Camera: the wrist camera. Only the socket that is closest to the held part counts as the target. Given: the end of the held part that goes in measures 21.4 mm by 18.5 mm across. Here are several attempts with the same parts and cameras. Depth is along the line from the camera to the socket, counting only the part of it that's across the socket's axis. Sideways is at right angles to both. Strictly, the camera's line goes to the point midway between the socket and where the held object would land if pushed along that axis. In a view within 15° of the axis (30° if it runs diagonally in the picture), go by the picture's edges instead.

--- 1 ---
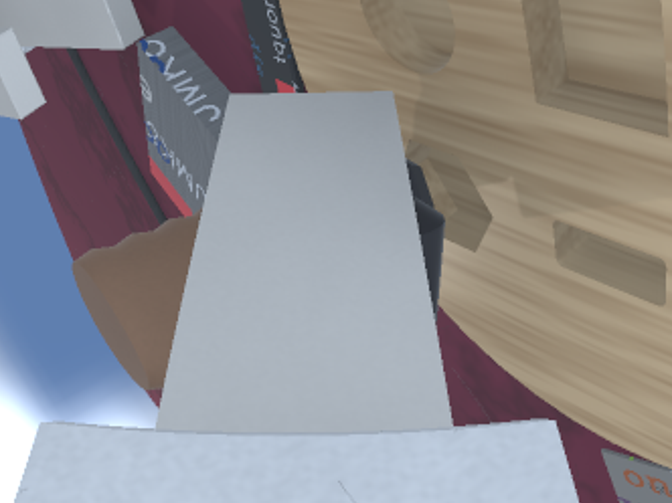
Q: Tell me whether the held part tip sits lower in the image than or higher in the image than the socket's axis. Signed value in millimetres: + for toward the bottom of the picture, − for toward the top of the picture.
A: -5

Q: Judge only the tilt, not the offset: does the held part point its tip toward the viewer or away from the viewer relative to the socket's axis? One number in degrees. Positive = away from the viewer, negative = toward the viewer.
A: +6
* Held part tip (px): (406, 187)
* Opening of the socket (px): (442, 196)
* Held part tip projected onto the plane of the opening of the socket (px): (422, 176)

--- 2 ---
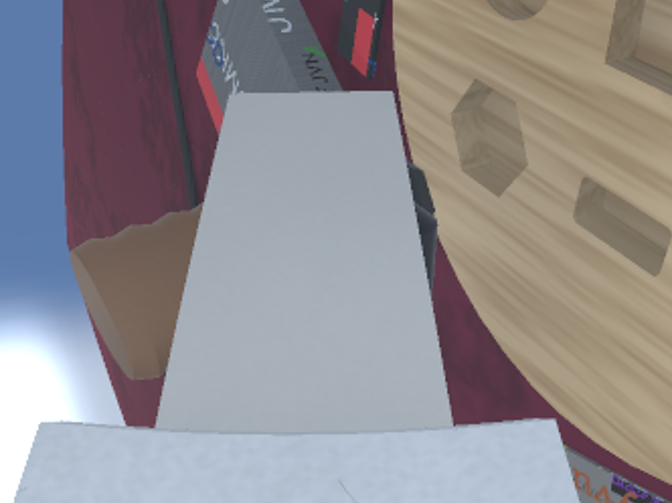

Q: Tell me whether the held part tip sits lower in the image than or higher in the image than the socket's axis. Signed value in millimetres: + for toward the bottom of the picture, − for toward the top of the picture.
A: +6

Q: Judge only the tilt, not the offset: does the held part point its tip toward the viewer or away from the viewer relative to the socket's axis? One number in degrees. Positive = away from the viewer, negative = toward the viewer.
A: +1
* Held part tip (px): (408, 191)
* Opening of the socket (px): (487, 138)
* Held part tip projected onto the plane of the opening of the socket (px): (502, 165)

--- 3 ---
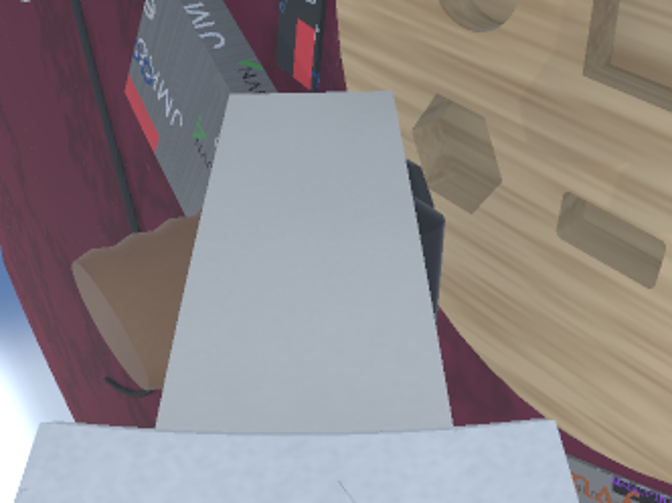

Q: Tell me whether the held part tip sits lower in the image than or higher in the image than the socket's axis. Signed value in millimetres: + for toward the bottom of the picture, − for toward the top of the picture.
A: +2

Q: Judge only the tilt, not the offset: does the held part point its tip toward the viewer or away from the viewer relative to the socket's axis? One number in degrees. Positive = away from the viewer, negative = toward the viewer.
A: -1
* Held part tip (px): (406, 187)
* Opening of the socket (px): (454, 154)
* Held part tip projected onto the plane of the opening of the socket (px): (455, 166)

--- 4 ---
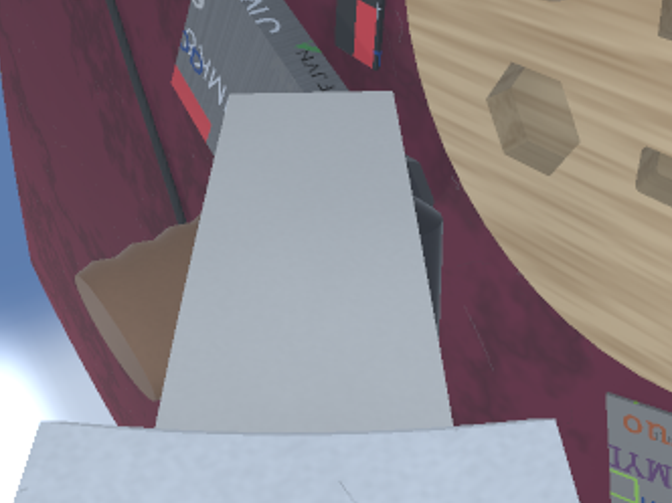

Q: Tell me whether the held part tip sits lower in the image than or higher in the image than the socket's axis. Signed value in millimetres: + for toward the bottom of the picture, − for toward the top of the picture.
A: 0

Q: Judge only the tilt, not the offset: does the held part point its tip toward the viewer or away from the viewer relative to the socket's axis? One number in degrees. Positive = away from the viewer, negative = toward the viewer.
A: -2
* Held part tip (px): (405, 183)
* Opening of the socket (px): (531, 119)
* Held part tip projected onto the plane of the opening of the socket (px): (512, 129)

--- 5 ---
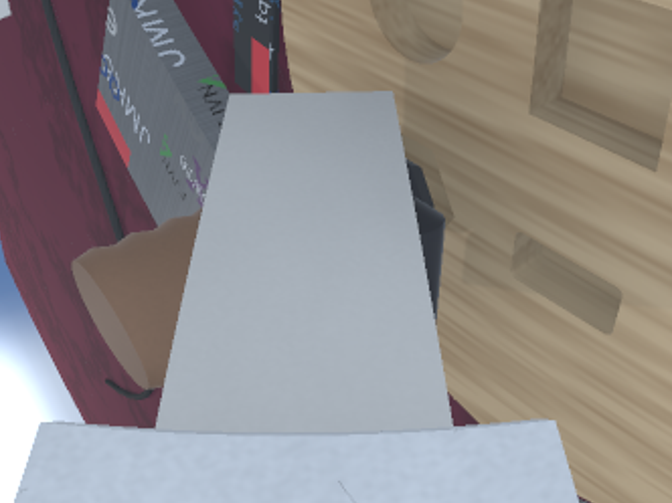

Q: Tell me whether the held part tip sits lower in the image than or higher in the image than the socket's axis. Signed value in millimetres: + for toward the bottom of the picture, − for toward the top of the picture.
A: 0

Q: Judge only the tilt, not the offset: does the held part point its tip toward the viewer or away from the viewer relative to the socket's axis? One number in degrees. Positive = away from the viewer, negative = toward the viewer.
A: 0
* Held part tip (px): (406, 188)
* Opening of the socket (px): (406, 187)
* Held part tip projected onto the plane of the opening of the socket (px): (406, 187)

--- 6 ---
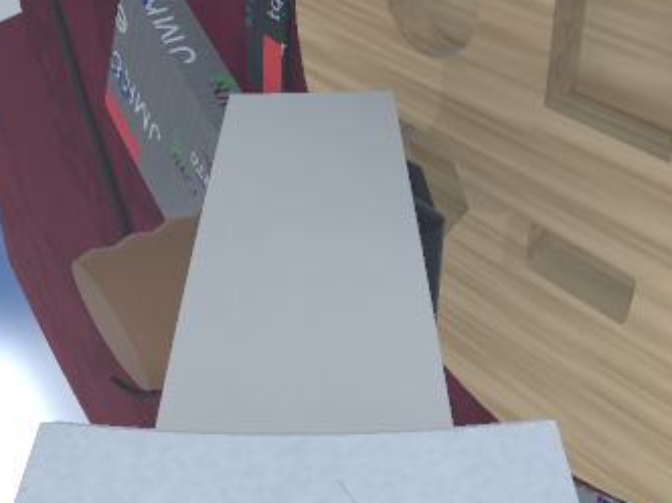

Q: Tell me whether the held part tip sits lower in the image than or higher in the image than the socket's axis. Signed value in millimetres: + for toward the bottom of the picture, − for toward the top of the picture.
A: 0

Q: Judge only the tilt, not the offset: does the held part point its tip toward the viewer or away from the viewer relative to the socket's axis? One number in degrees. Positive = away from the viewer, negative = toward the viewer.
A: 0
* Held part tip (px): (406, 187)
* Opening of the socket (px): (420, 180)
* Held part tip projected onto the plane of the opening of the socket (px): (420, 180)

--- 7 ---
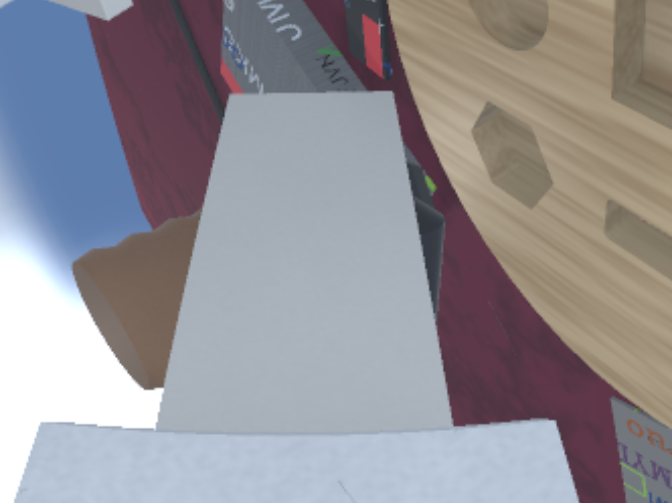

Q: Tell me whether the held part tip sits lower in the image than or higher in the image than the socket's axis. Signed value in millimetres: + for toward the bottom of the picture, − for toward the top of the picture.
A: -5

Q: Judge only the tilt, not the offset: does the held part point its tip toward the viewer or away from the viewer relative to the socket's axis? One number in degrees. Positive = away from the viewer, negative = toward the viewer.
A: +12
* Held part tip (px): (406, 187)
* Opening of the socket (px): (510, 156)
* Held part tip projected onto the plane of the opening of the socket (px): (506, 130)

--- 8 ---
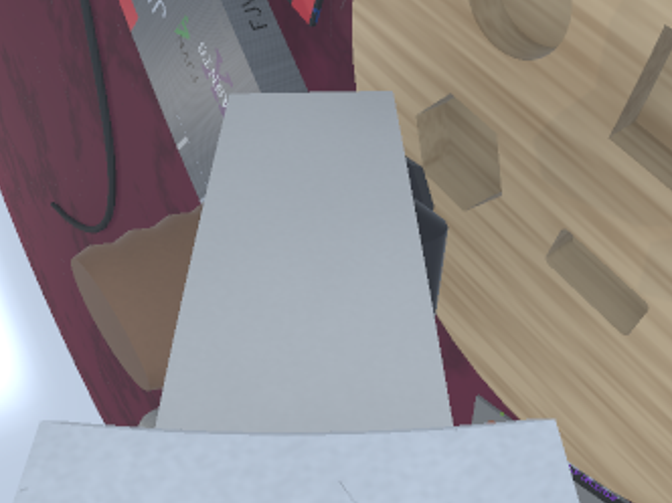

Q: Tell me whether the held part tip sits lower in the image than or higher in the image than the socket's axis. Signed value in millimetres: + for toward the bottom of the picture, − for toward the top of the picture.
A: +1

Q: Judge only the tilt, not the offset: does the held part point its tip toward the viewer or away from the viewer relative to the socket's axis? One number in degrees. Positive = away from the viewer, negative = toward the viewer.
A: 0
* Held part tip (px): (406, 186)
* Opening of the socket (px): (457, 154)
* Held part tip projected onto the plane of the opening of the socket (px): (455, 162)
